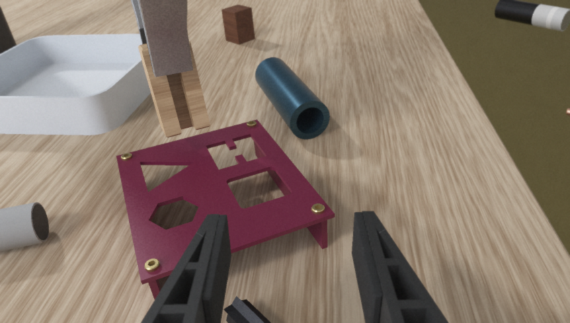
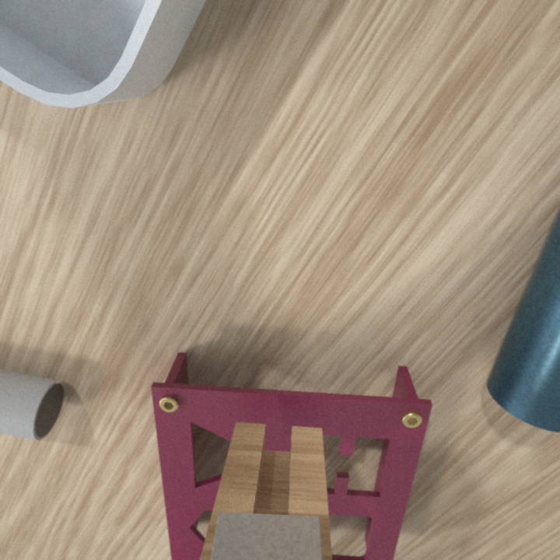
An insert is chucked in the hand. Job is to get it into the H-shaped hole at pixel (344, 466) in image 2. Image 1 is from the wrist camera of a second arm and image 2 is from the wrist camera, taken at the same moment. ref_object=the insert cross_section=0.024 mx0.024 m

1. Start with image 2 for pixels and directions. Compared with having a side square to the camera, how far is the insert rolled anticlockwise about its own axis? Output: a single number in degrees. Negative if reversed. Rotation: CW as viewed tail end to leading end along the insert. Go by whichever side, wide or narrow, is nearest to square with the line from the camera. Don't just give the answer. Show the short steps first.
Across its leading end, its midline runs from [238, 457] to [315, 462]
Square to the camera, that would run from [238, 456] to [315, 463]
So it's rolled about 2° anticlockwise
Answer: +2
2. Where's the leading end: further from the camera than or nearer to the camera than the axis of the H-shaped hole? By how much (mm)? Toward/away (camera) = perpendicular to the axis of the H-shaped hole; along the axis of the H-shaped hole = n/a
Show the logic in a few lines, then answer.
Image 2: leading end at [277, 460], H-shaped hole at [344, 466]
Image 1: leading end at [185, 127], H-shaped hole at [235, 150]
Let g be the gap along the axis, d the offset away from image 2's camera, and s the offset to the right in image 2
s ≈ -20.8 mm
In image 2 it looks -2.8 mm out along the axis: 0.76 g + 0.65 d + 0.06 s = -2.8
In image 1 it looks 17.1 mm out along the axis: 0.85 g - 0.5 d + 0.16 s = 17.1
Solving: g = 13.4 mm, d = -18.1 mm
Answer: 18.1 mm nearer
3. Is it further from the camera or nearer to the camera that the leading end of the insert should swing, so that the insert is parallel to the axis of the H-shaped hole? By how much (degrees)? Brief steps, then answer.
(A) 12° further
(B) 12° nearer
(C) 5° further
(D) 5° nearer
If it were straight, the insert would be seen about 49° from end-on
It's seen about 37° from end-on
Its tail end leans 49 - 37 = 12° nearer to the camera, so its leading end points further from the camera
Answer: B
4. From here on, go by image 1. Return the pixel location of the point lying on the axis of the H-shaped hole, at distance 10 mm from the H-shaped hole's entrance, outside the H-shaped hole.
[233, 135]
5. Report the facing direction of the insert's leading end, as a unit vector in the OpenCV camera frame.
[0.15, 0.90, 0.40]
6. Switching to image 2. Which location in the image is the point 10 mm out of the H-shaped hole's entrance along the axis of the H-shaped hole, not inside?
[347, 493]
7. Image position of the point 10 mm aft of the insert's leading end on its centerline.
[274, 484]
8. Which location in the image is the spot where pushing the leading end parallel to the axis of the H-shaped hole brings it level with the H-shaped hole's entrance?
[279, 425]
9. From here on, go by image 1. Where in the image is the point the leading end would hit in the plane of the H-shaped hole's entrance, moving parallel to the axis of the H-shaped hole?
[189, 147]
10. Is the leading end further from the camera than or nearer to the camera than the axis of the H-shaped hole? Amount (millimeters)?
12.3 mm further
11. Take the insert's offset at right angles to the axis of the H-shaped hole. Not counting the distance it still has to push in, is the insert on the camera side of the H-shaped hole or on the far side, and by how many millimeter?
On the far side, 12.3 mm.
